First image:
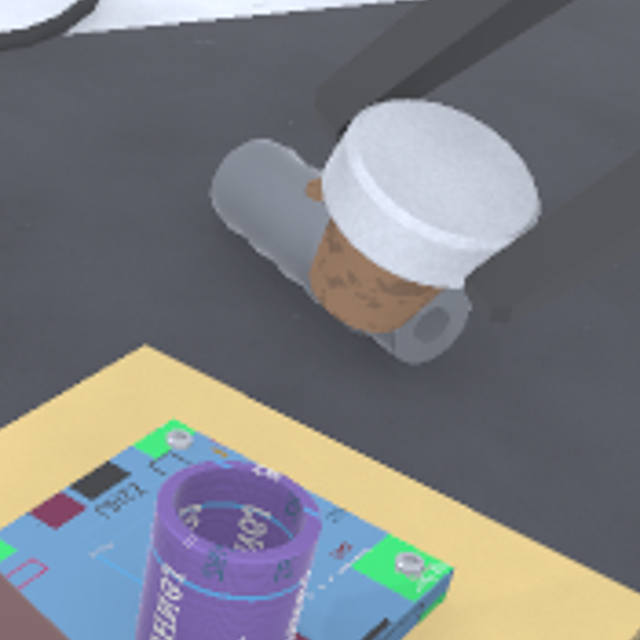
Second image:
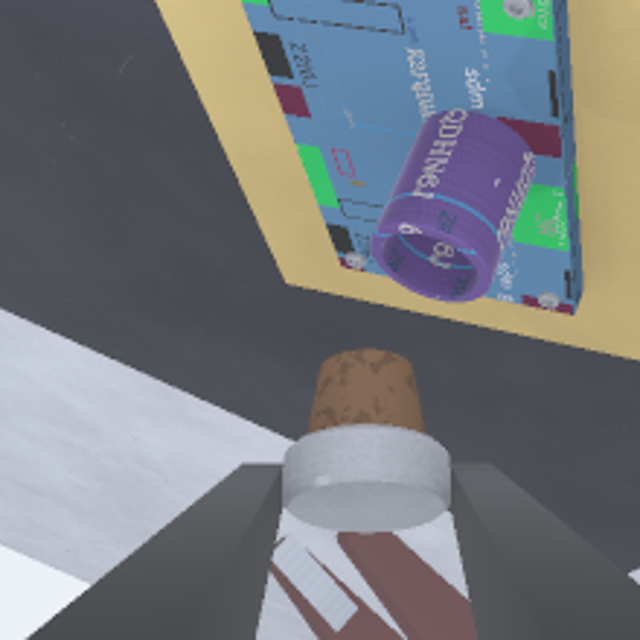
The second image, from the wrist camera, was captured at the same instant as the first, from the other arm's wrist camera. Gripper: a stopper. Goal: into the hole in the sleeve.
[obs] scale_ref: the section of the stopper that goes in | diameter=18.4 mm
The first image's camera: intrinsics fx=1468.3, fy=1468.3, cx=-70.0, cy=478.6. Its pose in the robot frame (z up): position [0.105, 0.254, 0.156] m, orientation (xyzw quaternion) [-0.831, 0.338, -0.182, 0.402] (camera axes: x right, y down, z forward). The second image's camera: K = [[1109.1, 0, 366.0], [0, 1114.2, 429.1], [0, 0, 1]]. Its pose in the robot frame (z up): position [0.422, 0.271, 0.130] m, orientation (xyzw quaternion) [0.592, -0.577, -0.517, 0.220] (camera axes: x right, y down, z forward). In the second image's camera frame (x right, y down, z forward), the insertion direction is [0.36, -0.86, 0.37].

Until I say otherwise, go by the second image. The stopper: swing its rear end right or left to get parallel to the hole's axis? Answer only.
Left

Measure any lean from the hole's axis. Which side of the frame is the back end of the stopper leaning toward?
Right
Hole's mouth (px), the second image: (429, 265)
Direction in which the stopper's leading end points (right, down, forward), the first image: [-0.22, 0.55, 0.80]
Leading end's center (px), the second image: (366, 370)
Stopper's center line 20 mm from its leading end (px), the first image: (434, 185)
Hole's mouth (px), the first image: (239, 507)
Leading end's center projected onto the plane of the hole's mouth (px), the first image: (316, 473)
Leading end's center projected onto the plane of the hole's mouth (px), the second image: (432, 216)

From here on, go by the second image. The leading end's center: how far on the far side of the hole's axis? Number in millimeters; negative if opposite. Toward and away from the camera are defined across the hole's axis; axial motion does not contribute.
-15.5

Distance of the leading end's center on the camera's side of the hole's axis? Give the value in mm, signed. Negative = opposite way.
+15.5
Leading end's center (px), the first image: (360, 290)
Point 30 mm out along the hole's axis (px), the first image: (275, 330)
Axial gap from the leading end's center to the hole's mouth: 31.4 mm
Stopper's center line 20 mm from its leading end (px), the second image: (366, 488)

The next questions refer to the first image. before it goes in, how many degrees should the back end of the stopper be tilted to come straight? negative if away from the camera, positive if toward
-14°

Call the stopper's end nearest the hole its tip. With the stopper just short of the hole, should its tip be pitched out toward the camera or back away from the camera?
Out toward the camera

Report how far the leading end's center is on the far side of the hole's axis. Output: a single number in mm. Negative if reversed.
+12.4

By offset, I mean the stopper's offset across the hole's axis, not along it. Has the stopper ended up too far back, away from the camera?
Yes
